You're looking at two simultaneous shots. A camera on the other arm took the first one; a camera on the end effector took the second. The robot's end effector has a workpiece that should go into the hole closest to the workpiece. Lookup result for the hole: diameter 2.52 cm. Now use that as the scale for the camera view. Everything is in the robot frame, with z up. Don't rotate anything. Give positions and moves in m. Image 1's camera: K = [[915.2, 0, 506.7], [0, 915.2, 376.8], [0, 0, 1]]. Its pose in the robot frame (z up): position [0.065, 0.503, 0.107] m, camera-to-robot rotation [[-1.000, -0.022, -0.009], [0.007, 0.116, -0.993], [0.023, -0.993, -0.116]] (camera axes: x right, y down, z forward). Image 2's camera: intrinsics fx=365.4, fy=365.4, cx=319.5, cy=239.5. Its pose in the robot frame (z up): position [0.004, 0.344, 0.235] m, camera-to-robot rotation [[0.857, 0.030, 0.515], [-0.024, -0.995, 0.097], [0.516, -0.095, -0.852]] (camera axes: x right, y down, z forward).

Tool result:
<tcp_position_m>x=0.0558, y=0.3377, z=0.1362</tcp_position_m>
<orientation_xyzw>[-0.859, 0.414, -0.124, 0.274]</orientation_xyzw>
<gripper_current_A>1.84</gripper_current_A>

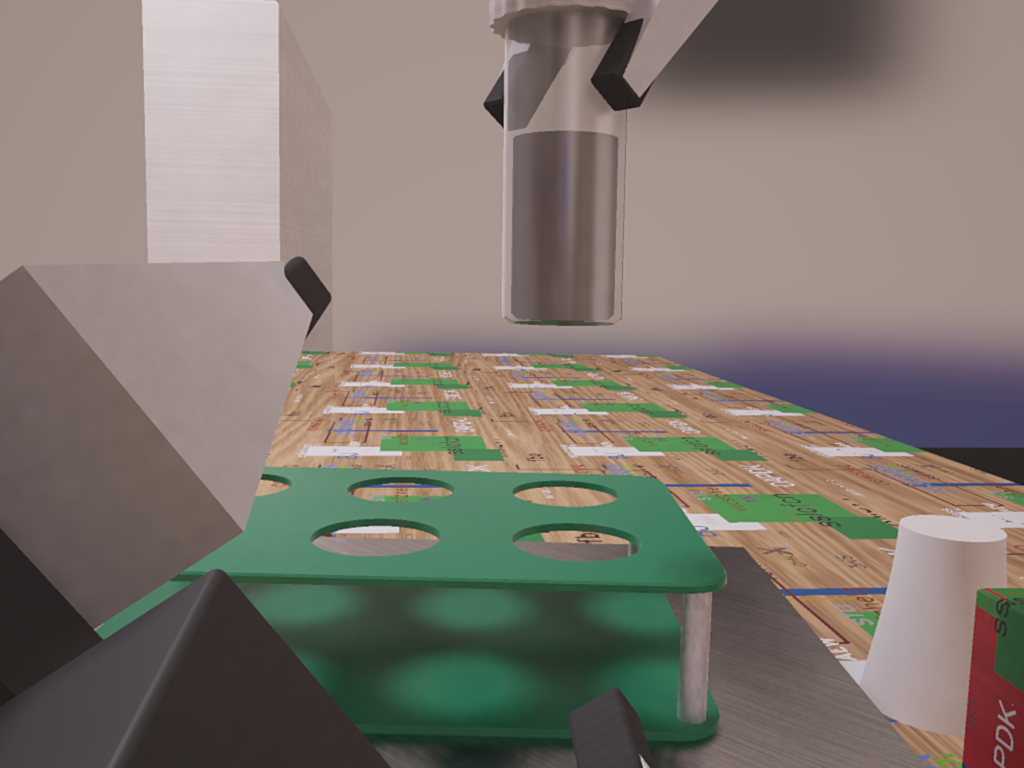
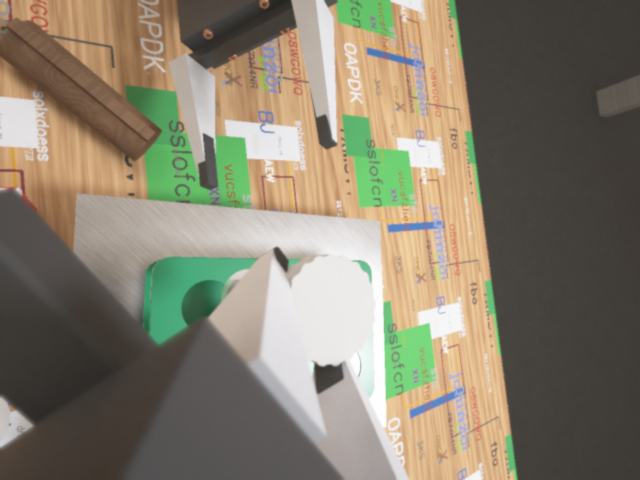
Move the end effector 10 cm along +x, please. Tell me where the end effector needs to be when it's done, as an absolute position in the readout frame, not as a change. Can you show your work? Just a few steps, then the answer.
Now at x=0.0558, y=0.3377, z=0.1362
Move by x=0.1000, y=0.0000, z=0.0000
x: 0.0558 + 0.1000 = 0.1558
y: 0.3377 + 0.0000 = 0.3377
z: 0.1362 + 0.0000 = 0.1362
So: x=0.1558, y=0.3377, z=0.1362
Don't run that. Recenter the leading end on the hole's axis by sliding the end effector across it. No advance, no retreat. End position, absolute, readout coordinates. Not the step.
x=0.0514, y=0.3321, z=0.1362
